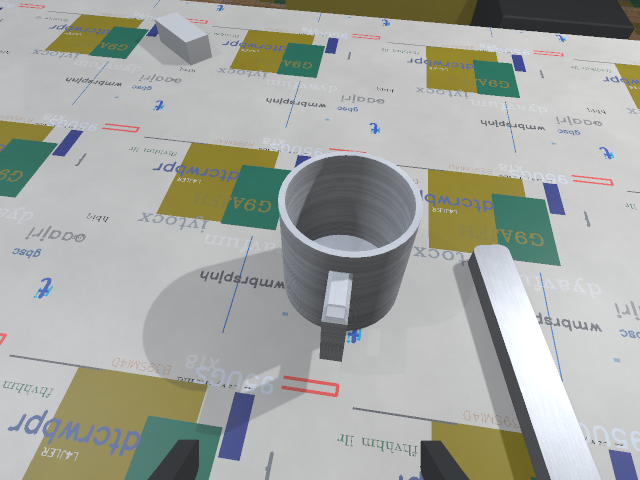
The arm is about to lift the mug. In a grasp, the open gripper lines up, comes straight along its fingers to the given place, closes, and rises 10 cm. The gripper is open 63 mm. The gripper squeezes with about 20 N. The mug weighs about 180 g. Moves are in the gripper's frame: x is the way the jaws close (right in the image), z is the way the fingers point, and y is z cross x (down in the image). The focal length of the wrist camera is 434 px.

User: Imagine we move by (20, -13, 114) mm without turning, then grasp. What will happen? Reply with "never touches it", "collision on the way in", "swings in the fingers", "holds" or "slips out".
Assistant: holds

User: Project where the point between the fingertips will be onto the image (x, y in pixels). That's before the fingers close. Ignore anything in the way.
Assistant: (347, 320)

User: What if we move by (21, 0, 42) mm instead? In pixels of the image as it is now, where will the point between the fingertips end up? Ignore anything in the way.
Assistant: (366, 395)

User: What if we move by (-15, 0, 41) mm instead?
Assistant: (270, 396)

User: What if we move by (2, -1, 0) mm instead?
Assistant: (316, 449)
